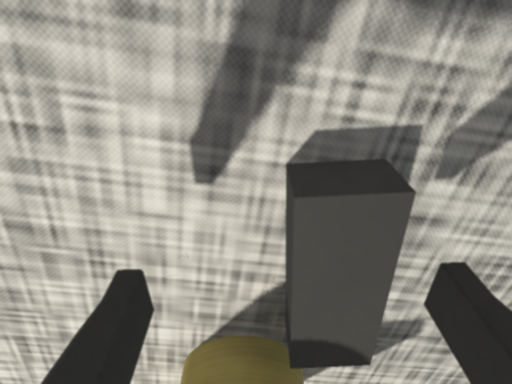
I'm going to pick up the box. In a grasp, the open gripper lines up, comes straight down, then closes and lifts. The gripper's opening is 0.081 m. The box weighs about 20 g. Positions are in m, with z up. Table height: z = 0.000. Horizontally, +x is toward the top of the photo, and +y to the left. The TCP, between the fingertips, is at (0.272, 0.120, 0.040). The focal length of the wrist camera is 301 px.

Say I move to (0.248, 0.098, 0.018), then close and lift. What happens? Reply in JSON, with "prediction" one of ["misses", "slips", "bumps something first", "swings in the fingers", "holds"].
{"prediction": "holds"}
